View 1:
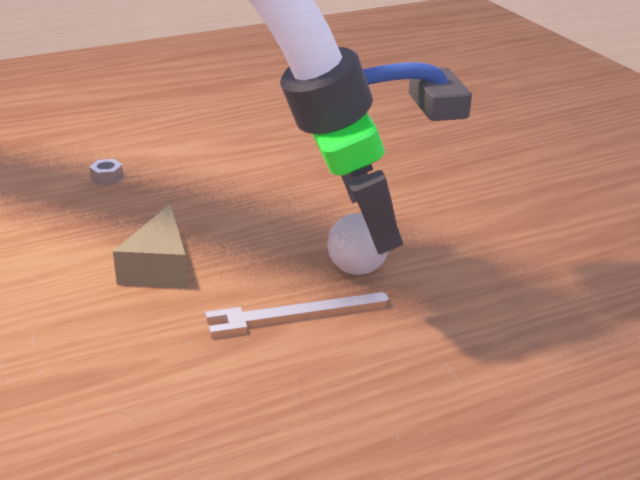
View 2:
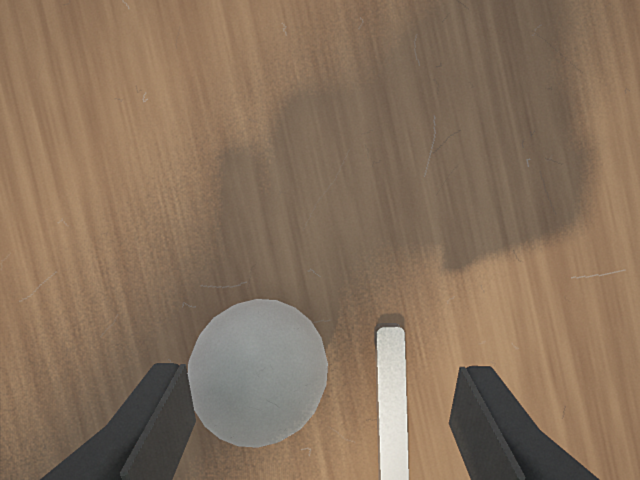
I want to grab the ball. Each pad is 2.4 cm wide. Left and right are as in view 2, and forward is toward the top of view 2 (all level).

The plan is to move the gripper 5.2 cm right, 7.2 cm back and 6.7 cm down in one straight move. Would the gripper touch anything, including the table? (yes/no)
yes

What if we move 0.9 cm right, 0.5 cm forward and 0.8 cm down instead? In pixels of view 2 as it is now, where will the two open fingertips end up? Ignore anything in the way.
(225, 367) and (469, 369)

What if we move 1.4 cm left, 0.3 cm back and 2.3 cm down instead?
(180, 370) and (393, 372)
